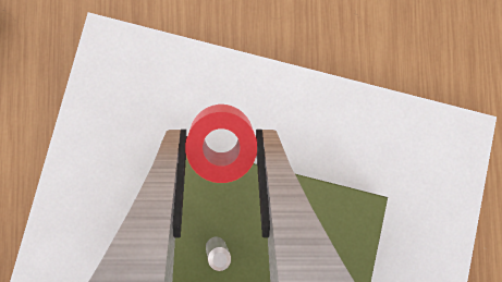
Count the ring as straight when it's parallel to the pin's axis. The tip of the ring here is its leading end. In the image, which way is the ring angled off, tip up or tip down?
Tip up

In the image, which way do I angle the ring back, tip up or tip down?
Tip down

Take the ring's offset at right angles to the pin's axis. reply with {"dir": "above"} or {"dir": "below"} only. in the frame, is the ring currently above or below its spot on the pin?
{"dir": "above"}

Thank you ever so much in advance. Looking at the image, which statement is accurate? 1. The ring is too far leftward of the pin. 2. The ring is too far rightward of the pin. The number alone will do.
1

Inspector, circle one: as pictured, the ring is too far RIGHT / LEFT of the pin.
Left

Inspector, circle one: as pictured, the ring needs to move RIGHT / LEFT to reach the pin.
Right

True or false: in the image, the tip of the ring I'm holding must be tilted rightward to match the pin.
False

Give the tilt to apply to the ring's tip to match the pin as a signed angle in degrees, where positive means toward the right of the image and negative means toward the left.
-3°
